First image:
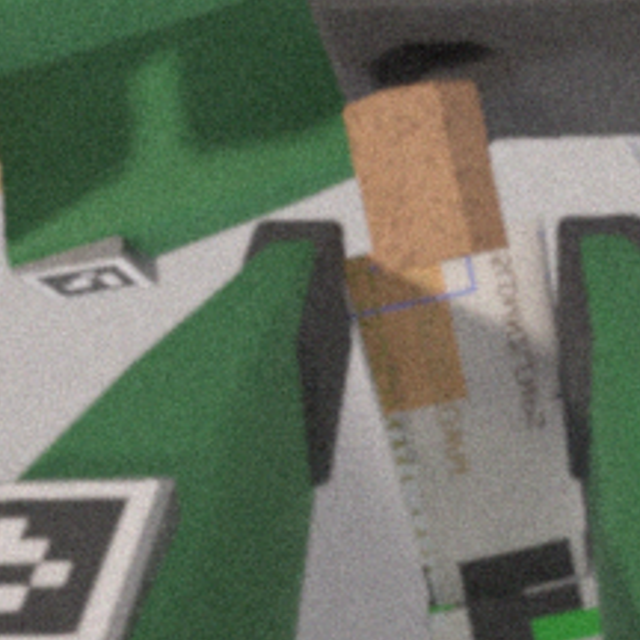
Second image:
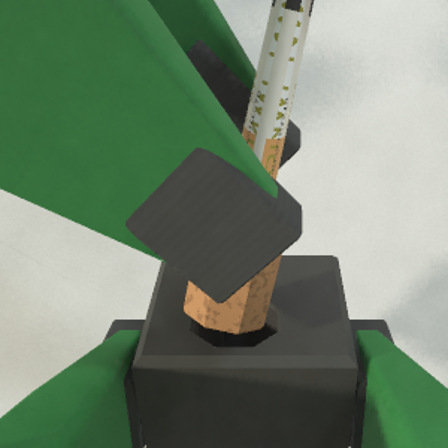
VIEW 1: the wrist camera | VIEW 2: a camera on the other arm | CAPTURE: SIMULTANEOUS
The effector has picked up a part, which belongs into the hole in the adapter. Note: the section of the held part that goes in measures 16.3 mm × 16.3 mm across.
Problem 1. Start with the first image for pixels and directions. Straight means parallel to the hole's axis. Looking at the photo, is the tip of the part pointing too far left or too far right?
It's pointing too far left.

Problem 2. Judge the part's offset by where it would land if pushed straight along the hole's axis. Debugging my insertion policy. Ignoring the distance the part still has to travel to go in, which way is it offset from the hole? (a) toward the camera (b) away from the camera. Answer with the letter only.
a

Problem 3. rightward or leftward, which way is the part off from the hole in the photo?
leftward

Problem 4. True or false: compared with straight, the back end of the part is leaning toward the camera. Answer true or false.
false

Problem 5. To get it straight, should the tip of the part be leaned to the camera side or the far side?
Lean it 12.3° to the far side.
